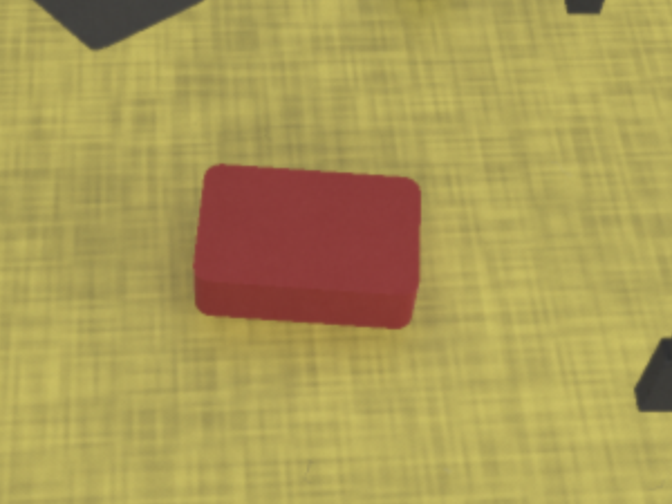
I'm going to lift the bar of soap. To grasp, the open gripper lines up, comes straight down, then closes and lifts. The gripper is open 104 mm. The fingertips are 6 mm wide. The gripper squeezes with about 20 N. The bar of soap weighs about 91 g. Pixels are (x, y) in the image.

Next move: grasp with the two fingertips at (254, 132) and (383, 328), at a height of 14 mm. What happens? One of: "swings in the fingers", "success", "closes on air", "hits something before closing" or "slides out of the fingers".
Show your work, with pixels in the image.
Way in: clear.
The fingers overlap it by 10 mm from their tips.
Width at the pads: 63 mm
Once gripped, the pads press on it about 25° from head-on.
Weight: about 91 g
Center of mass: (307, 245), 8 mm horizontally from the middle of where it's gripped
The pads can hold that.
Answer: success
